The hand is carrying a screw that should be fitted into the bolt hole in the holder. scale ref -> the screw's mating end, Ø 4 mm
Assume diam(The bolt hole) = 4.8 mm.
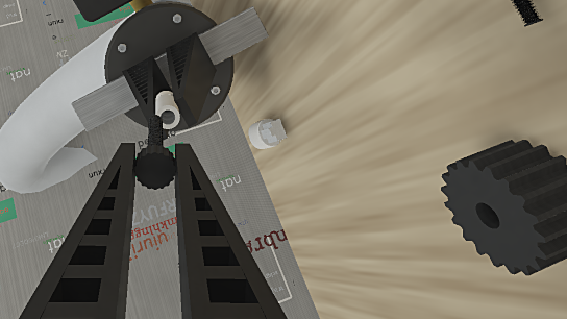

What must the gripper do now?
Tilt the screw's back end 9.6° up in the image, pivoting on its tip. Shift the screw 3.9 mm right and 2.6 mm down in the image. Then guide it straight in.
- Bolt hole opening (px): [167, 117]
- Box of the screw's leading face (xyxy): [148, 114, 162, 126]
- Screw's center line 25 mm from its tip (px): [155, 166]
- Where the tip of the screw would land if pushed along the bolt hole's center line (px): [155, 109]
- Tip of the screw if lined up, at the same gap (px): [169, 129]
